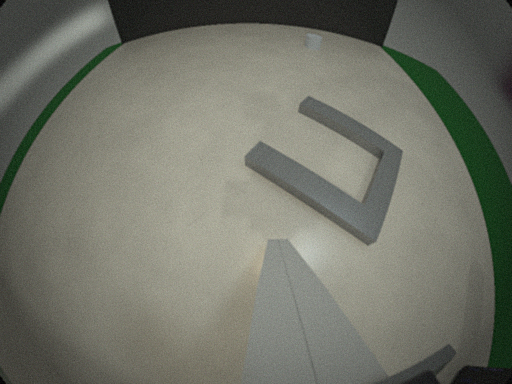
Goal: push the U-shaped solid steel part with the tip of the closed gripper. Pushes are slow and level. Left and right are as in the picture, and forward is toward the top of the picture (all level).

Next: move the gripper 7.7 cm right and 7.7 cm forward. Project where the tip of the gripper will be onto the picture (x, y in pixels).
[348, 164]

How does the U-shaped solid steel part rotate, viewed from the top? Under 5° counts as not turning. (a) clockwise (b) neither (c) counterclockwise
b
